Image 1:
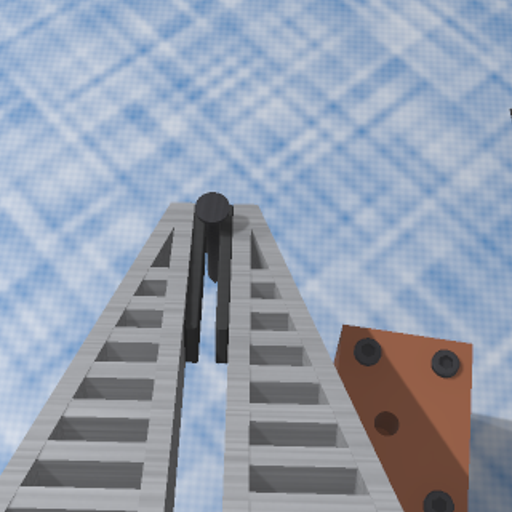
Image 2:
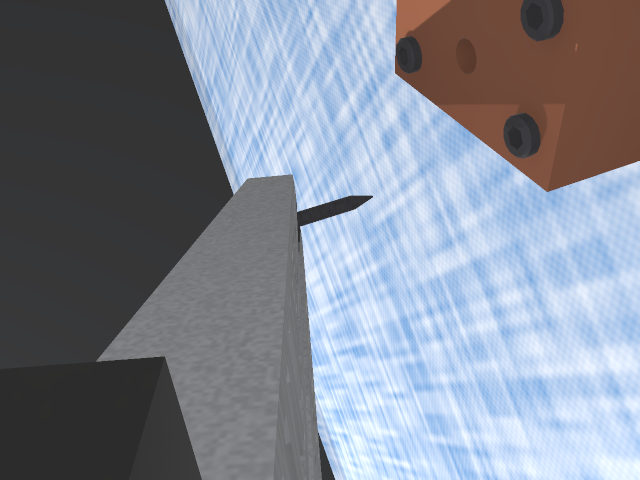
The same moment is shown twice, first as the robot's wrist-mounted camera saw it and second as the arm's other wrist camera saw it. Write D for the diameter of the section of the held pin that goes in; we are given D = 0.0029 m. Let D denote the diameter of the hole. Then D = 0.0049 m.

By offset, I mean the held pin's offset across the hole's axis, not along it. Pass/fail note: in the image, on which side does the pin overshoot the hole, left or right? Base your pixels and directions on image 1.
Left
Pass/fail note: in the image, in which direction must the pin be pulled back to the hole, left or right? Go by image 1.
Right
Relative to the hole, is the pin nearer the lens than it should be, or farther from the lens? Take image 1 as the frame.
Farther
